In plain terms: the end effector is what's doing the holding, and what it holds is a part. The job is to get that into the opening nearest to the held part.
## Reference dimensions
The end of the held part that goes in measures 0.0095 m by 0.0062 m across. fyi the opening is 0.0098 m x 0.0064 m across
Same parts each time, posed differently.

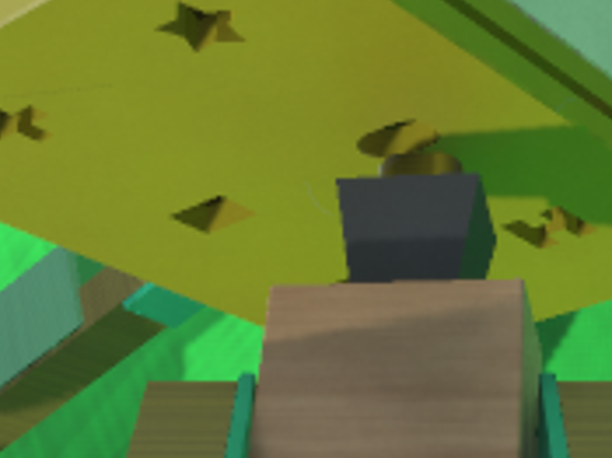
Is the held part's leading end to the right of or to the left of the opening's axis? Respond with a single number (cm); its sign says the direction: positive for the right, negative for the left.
0.27
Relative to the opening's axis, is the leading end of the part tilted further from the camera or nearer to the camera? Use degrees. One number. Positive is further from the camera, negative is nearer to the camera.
5
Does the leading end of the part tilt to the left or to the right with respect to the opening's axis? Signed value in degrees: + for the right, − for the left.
4
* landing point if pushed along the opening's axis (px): x=421, y=153
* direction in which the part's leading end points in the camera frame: [0.06, -0.82, 0.58]

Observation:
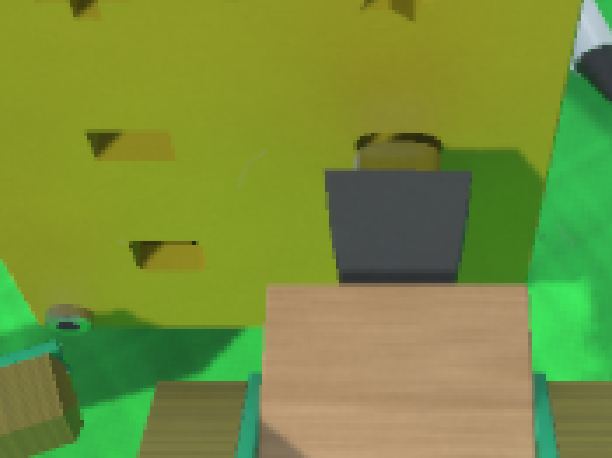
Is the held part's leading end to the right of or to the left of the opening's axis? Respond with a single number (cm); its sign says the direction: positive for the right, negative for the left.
0.00
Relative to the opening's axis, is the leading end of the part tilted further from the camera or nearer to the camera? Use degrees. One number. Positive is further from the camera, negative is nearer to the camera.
0
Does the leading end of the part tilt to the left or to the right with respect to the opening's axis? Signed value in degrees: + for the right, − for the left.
0
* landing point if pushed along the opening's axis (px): x=398, y=147
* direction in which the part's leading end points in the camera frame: [-0.01, -0.86, 0.51]

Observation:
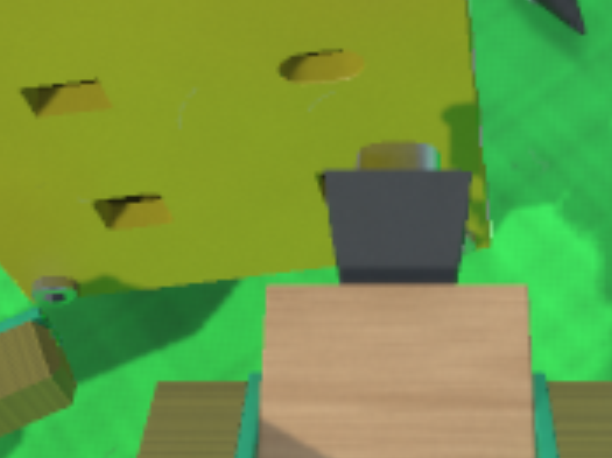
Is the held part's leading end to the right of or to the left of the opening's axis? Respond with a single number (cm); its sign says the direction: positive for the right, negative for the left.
0.79
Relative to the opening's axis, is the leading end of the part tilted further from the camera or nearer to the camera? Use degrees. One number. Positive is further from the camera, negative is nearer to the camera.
-1
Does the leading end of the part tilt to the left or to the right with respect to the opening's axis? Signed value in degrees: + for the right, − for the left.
5
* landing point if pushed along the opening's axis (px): x=390, y=66
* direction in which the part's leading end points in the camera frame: [-0.01, -0.86, 0.51]

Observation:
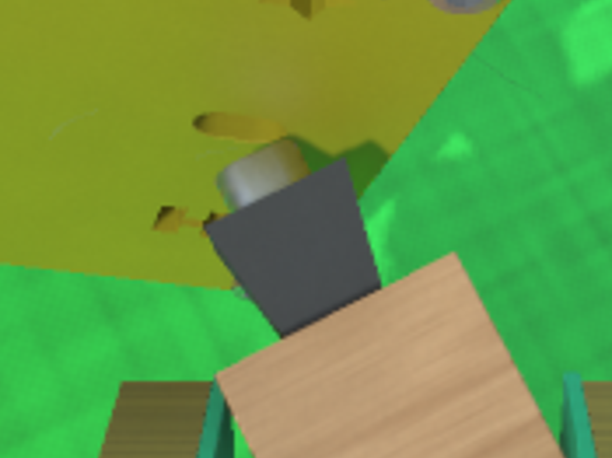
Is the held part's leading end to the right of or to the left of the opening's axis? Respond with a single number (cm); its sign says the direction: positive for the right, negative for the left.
0.18
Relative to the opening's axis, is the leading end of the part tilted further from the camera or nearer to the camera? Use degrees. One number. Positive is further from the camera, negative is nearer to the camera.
-6
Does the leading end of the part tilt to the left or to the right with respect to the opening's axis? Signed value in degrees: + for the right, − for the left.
-30
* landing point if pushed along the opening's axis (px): x=256, y=134
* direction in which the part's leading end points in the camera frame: [-0.46, -0.85, 0.24]

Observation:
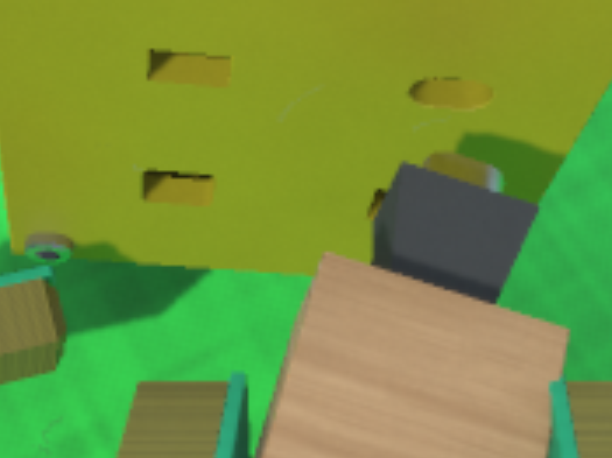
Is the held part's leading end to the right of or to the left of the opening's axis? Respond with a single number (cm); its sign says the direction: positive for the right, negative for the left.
0.13
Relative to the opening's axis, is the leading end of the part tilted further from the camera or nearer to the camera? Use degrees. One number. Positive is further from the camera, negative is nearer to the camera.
5
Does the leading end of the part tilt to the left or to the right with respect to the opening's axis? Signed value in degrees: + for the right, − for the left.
13
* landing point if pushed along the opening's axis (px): x=462, y=102
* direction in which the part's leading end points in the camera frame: [0.22, -0.80, 0.56]

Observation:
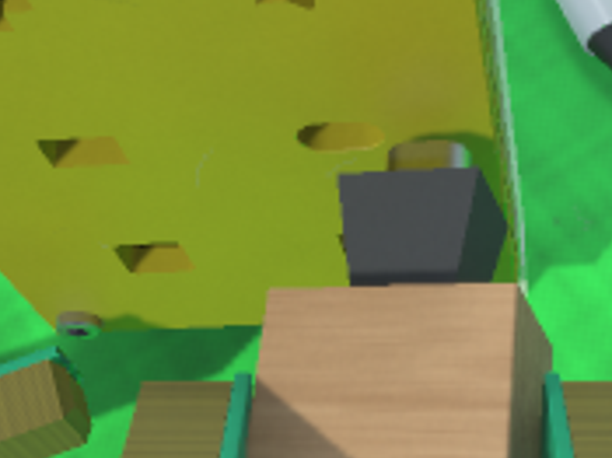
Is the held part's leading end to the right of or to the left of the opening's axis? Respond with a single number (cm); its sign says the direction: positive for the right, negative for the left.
1.00
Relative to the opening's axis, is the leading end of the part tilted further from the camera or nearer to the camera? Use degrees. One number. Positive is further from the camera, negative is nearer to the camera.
-1
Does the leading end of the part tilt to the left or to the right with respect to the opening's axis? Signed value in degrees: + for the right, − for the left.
5
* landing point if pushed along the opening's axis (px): x=429, y=134
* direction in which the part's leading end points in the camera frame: [0.08, -0.87, 0.49]

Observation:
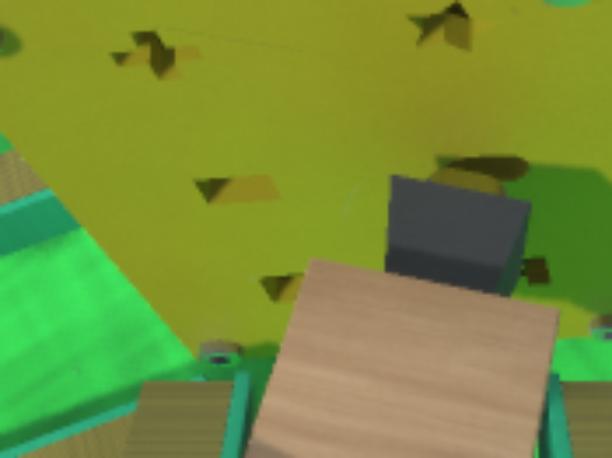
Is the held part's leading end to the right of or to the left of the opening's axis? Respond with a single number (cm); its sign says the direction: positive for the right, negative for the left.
-0.23
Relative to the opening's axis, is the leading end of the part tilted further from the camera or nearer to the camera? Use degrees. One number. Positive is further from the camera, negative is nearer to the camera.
11
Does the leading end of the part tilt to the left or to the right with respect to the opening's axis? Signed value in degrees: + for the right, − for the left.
12
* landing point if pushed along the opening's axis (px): x=467, y=168
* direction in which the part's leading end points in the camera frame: [0.22, -0.73, 0.64]

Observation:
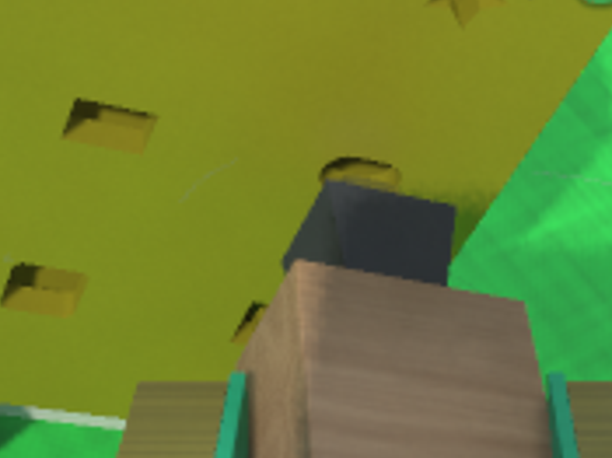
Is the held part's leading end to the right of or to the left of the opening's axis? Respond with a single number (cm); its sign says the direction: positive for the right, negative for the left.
0.00
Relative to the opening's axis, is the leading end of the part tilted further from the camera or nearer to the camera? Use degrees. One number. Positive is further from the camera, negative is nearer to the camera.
0
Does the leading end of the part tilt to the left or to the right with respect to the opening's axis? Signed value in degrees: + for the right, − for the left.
0
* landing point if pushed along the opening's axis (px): x=360, y=179
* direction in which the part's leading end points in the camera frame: [-0.13, -0.70, 0.71]
